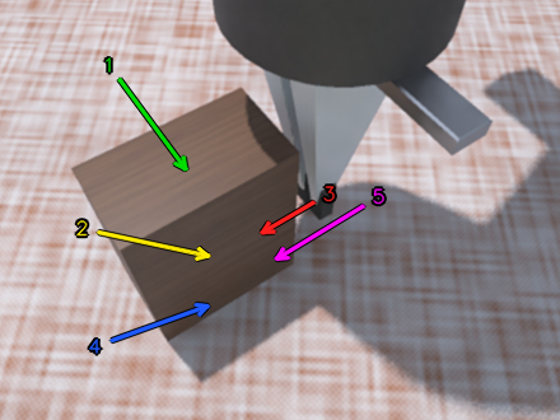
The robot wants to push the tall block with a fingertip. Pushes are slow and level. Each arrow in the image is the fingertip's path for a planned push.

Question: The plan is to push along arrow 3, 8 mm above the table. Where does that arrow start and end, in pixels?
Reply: From (313, 202) to (262, 232)

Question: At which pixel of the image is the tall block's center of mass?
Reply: (201, 224)

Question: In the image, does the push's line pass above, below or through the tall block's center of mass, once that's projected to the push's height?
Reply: Through it

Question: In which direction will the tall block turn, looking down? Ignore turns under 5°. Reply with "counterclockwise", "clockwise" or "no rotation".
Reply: no rotation
